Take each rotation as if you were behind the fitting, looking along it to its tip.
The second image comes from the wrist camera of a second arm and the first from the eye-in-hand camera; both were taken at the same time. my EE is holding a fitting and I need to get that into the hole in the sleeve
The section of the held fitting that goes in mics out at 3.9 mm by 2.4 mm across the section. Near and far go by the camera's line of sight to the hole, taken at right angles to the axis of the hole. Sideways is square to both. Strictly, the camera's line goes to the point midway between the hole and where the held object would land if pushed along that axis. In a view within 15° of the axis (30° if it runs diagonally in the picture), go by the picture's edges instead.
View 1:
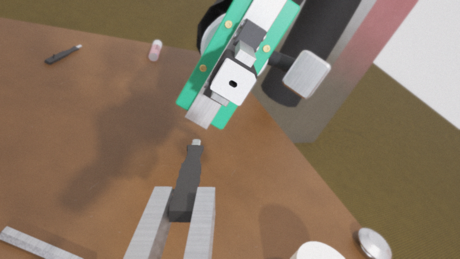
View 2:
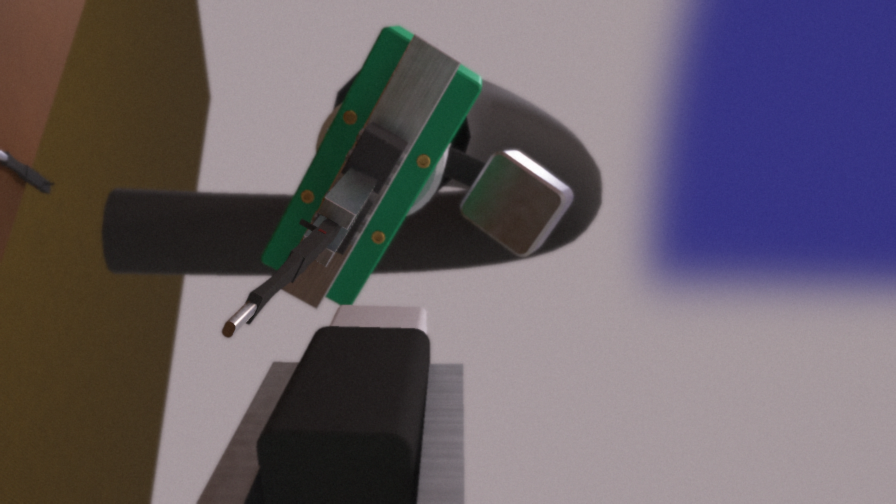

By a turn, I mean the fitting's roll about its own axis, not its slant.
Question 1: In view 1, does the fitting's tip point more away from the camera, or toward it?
away
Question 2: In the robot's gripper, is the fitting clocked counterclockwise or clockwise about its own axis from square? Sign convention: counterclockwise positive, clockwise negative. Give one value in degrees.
-2
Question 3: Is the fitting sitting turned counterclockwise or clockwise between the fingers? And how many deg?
2° clockwise
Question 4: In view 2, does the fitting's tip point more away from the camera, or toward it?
toward
